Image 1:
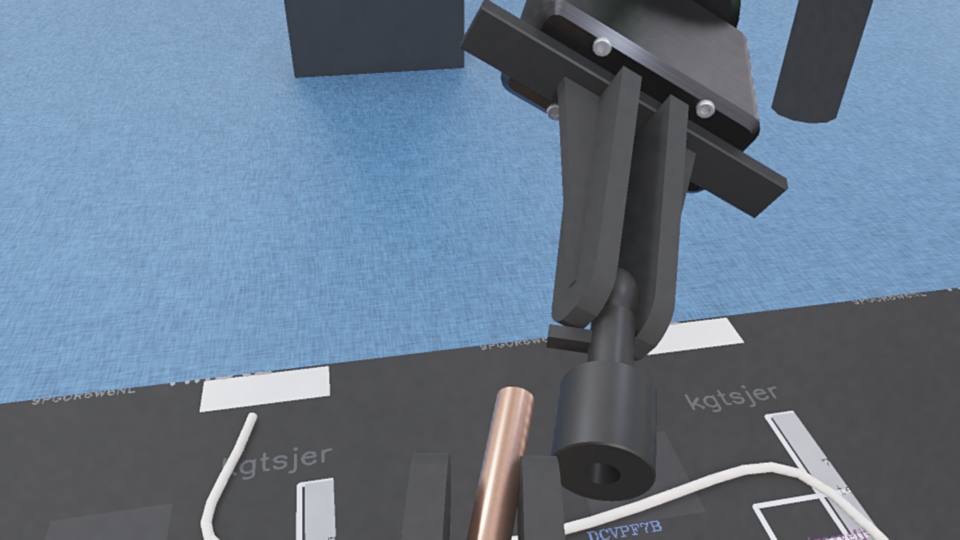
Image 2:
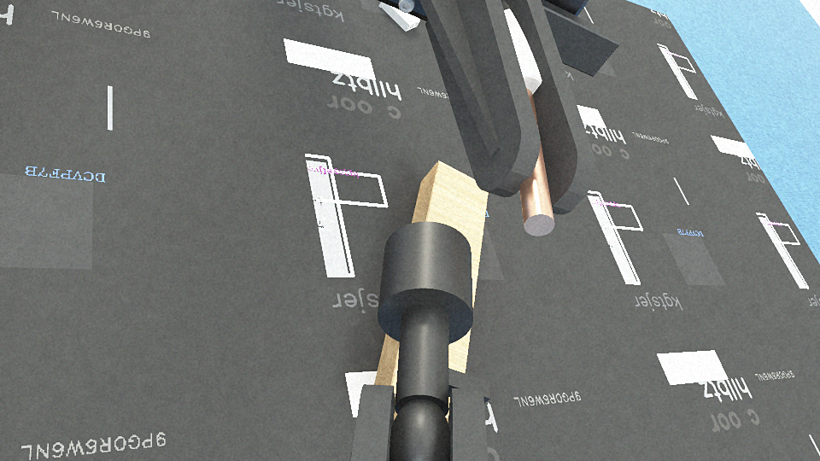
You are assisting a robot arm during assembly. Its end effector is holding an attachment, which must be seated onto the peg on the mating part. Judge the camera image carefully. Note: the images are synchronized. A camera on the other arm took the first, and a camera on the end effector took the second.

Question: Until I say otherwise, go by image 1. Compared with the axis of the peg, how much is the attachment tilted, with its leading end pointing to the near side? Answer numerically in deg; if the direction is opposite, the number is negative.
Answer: 0

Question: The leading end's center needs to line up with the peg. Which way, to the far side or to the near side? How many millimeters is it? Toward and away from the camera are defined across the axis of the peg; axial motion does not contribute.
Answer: Near side, 17.4 mm

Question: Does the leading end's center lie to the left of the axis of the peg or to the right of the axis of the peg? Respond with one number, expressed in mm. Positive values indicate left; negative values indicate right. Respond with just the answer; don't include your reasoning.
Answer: -15.1

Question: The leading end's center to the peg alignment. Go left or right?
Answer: Left

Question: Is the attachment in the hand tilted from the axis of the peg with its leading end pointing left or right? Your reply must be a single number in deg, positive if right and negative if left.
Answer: 0

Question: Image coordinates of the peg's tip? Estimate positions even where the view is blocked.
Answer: (515, 398)

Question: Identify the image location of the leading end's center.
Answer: (601, 473)

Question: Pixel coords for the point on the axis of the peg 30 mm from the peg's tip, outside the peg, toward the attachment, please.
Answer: (540, 267)

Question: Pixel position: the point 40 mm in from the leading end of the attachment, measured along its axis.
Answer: (614, 305)

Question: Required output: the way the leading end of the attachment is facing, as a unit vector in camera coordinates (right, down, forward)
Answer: [-0.18, 0.68, -0.71]

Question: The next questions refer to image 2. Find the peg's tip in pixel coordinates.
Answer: (539, 225)

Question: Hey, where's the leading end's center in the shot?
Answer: (427, 251)

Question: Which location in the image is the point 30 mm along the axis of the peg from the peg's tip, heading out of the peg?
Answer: (557, 354)

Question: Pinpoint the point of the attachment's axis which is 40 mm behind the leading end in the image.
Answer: (420, 432)

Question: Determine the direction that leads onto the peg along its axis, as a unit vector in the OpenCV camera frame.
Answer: [0.05, -0.69, 0.72]

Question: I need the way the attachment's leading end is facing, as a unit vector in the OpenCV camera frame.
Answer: [0.05, -0.70, 0.72]

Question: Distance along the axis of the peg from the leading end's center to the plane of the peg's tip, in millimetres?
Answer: 0.2 mm

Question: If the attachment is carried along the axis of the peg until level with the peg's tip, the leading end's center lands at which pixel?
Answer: (427, 251)

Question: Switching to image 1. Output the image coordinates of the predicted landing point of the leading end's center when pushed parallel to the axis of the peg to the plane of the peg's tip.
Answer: (601, 474)
